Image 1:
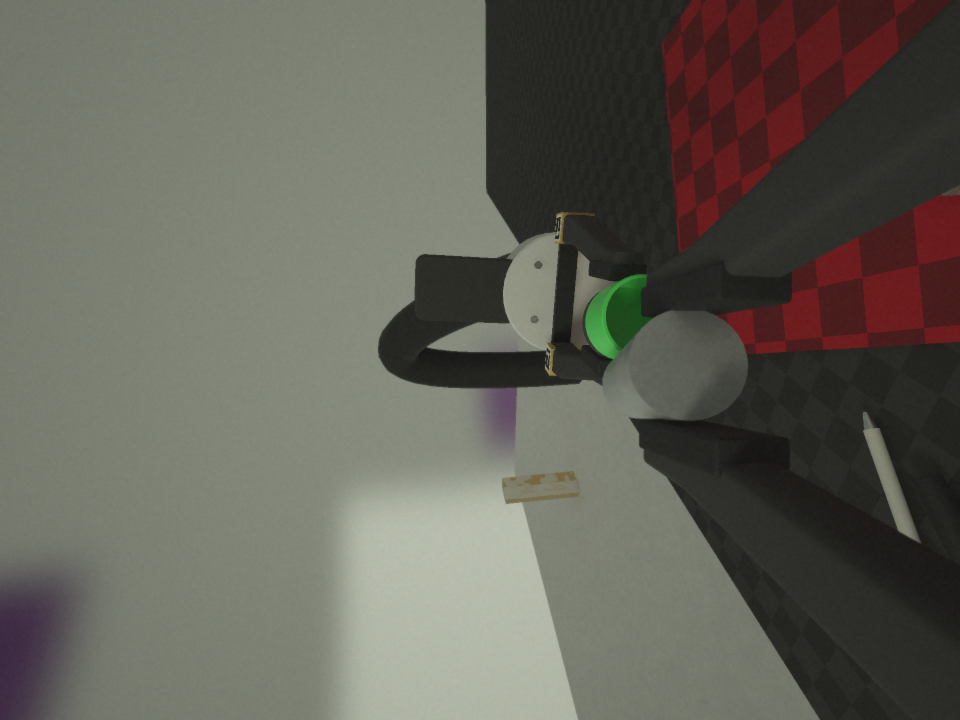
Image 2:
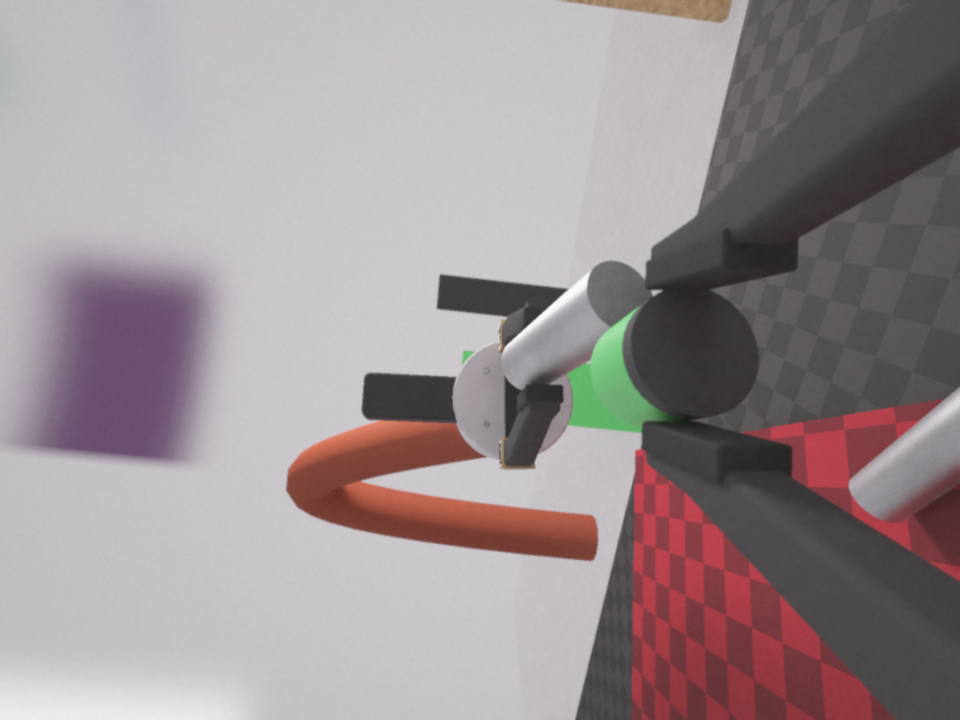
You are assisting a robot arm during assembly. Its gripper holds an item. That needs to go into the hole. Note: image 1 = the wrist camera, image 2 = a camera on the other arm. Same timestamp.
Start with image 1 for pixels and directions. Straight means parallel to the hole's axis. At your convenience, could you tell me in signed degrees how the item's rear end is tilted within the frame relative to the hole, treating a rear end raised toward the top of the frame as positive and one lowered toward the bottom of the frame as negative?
+6.9°
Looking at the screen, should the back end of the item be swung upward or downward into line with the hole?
downward
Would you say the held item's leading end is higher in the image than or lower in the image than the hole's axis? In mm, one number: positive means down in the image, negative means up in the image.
+23.6
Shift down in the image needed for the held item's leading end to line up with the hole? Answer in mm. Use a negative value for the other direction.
-23.6
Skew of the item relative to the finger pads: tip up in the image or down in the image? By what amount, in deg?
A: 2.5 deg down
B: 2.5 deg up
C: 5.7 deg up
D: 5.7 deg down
D
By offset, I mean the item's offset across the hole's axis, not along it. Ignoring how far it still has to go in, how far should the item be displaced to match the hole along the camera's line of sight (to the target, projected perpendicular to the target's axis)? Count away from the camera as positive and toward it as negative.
+5.8 mm
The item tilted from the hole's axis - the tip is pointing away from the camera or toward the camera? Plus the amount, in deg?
away, 11.6 deg
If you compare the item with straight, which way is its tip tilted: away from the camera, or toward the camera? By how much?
Away from the camera, 11.6 degrees
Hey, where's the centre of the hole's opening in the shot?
[644, 316]
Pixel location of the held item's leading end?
[637, 384]
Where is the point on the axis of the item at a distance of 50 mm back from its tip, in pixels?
[668, 371]
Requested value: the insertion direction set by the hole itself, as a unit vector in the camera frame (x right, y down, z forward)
[-0.04, 0.01, 1.00]
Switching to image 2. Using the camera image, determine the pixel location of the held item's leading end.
[621, 295]
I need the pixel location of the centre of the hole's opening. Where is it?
[642, 373]
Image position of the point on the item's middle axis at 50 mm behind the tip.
[546, 350]
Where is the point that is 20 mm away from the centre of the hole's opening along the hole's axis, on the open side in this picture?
[615, 385]
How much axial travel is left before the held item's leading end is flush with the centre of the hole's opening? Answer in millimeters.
3.1 mm
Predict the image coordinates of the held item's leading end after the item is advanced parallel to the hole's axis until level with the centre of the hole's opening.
[625, 292]
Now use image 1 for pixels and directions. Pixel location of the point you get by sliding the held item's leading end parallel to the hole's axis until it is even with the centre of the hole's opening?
[633, 384]
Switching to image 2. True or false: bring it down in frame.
True
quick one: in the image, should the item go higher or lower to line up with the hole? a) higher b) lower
b
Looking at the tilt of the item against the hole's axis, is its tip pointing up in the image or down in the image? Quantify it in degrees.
up, 5.6 deg
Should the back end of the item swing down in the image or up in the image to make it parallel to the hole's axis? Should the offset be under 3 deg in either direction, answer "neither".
up
